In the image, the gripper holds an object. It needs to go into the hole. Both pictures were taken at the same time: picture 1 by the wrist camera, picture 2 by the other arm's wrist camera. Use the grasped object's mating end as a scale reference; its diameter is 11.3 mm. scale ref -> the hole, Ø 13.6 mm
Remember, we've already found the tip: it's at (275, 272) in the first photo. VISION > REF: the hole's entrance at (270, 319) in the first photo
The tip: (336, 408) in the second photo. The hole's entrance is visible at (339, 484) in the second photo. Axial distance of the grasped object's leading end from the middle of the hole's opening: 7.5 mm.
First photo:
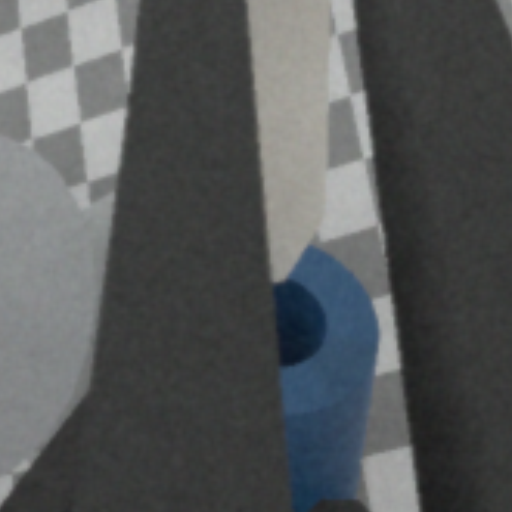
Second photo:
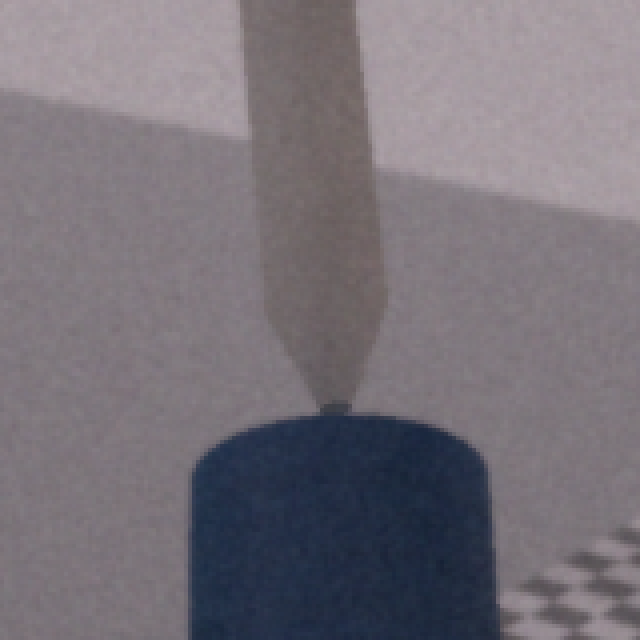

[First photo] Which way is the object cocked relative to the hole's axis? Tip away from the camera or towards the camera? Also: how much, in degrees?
0°
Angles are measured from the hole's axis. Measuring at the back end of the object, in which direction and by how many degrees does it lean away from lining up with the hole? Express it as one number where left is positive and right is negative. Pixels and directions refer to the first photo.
+5°
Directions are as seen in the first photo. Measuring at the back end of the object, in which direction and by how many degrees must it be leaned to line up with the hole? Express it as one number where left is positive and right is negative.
-5°
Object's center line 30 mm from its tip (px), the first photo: (278, 67)
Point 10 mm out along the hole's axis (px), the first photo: (277, 256)
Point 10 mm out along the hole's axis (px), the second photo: (335, 383)
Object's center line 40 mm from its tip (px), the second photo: (300, 35)
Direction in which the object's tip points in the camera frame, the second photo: [0.06, 0.87, -0.48]
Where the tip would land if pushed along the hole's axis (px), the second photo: (339, 484)
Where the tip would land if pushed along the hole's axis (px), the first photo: (270, 319)
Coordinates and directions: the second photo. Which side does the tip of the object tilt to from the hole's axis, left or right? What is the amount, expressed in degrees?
Right, 3°
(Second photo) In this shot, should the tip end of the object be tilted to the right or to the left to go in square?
It should be tilted to the left.
